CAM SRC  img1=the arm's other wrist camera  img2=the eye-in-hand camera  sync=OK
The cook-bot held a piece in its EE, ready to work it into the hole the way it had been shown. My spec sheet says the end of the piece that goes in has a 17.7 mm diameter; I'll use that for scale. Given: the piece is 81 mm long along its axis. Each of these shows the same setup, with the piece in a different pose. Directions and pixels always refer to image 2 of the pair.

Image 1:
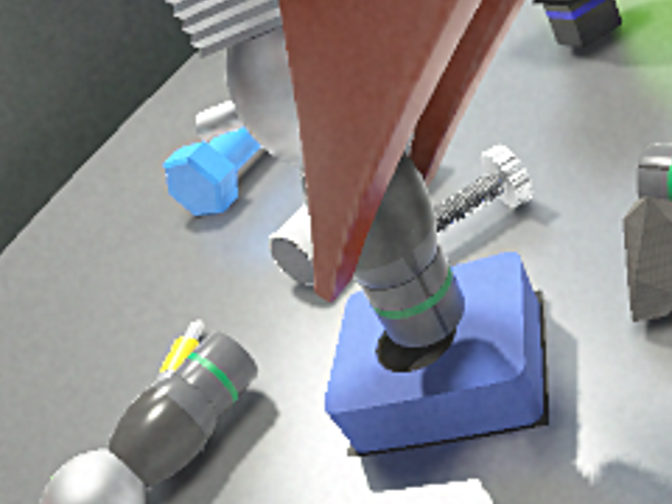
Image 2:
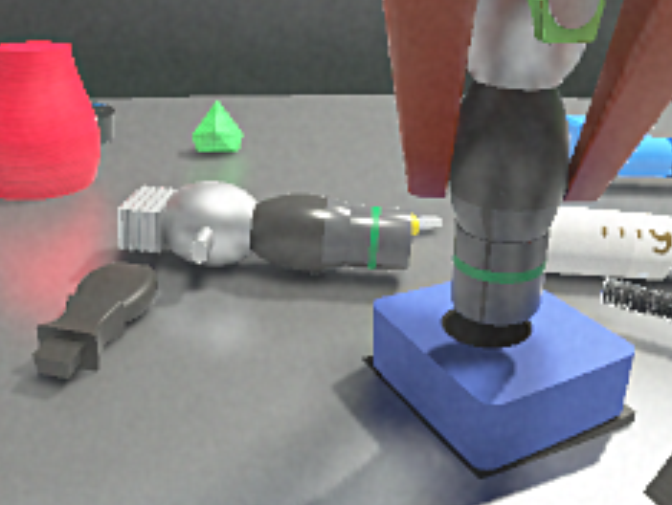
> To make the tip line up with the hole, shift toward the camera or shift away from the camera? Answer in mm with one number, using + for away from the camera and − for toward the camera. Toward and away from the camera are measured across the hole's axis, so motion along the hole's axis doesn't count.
7.3

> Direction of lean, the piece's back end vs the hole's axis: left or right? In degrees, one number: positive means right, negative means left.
0

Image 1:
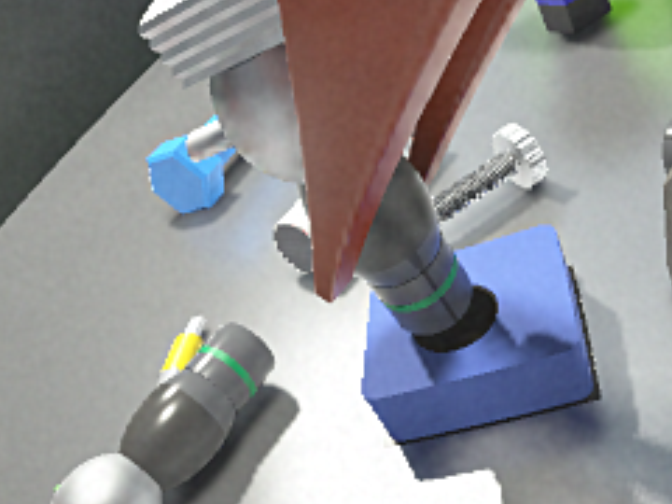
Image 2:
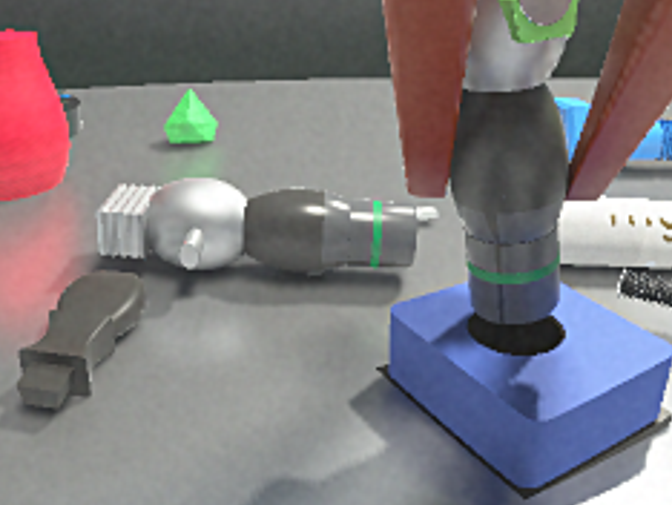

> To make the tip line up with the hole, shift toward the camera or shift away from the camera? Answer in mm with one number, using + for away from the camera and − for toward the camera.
-3.3

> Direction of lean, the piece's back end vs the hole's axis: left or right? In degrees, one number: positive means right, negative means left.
-8

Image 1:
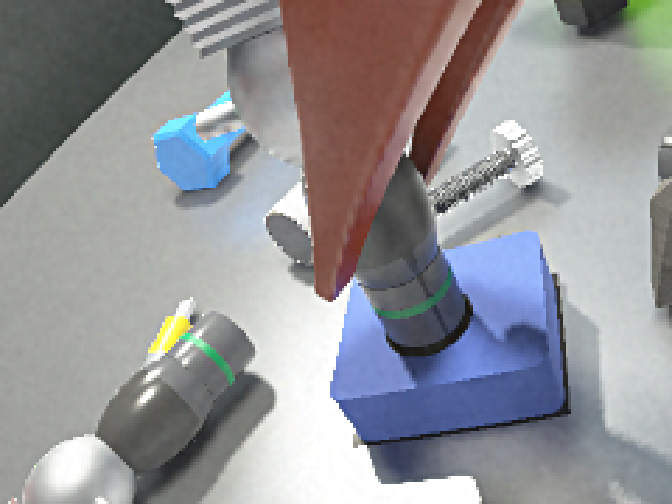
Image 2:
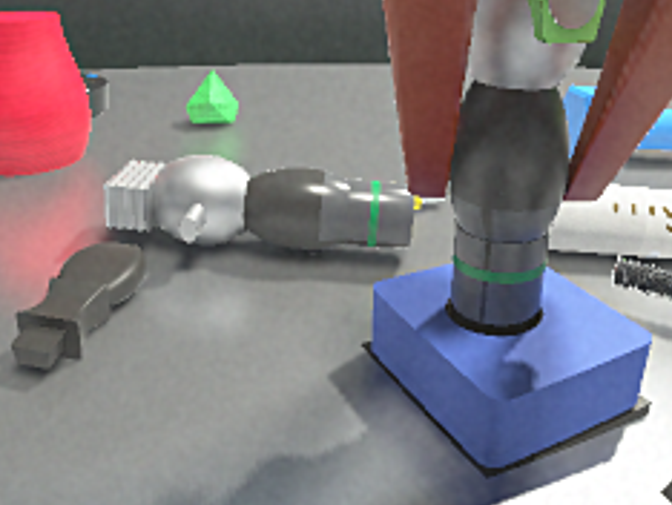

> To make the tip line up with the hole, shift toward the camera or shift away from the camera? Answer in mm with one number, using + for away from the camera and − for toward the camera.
0.0

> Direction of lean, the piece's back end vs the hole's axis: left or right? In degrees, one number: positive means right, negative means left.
0

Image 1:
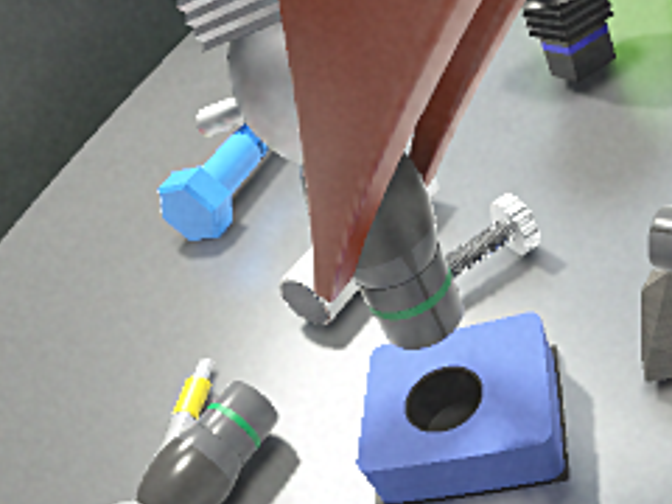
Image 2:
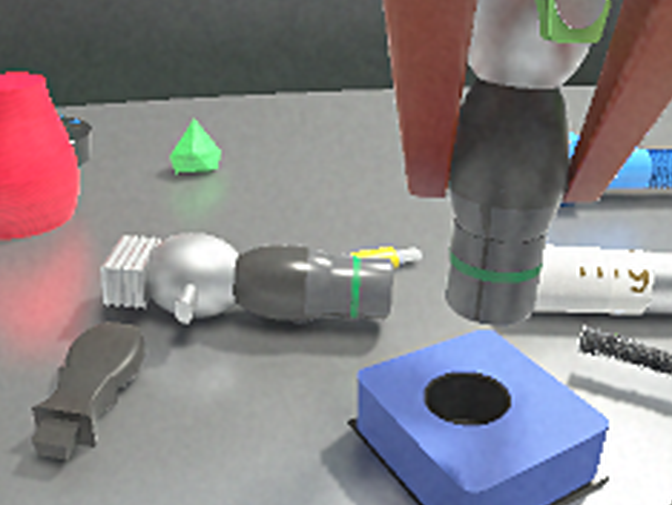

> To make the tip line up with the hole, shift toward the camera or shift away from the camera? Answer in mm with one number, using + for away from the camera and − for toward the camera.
3.7

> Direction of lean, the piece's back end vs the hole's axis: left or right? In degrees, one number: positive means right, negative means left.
2
